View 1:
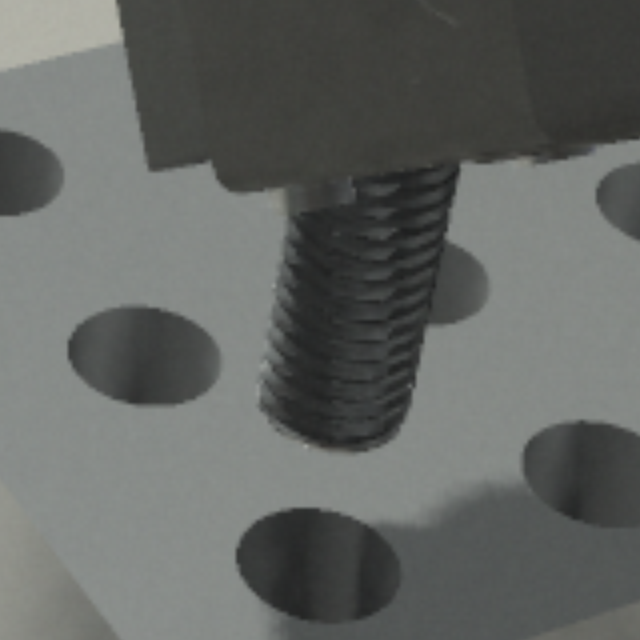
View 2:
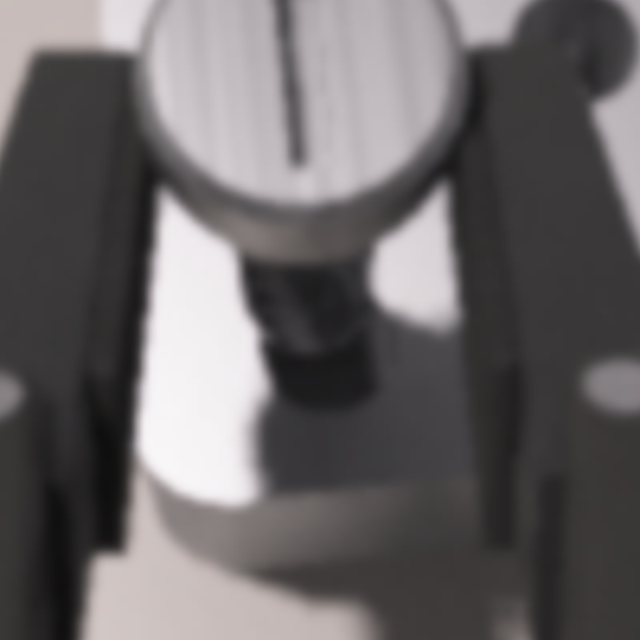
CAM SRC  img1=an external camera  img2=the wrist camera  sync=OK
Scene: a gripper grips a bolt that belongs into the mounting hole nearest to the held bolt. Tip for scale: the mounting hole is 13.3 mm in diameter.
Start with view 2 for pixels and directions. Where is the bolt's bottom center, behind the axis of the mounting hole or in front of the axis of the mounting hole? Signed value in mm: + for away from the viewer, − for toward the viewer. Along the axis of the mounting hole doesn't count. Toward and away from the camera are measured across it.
-0.2
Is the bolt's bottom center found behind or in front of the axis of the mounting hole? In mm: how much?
in front, 0.2 mm
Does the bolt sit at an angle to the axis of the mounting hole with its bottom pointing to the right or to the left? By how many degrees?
0°
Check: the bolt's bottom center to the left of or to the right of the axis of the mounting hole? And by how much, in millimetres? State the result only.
left, 1.9 mm
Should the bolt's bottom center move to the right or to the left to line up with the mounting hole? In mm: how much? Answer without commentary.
right, 1.9 mm
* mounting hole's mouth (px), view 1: (318, 564)
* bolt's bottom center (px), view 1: (330, 406)
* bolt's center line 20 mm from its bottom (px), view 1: (371, 200)
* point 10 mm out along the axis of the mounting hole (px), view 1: (337, 472)
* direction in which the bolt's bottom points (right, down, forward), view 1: [-0.07, 0.76, 0.64]
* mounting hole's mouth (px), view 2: (327, 344)
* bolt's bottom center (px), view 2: (306, 289)
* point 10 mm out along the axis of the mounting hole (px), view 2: (327, 312)
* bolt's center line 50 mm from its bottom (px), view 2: (301, 73)
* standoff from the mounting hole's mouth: 17.5 mm
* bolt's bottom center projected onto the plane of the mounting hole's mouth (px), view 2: (307, 345)
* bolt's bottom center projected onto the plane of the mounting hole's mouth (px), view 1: (298, 570)
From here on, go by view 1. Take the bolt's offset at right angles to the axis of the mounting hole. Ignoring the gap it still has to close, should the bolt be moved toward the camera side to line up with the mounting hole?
No
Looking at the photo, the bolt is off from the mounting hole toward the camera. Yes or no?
Yes
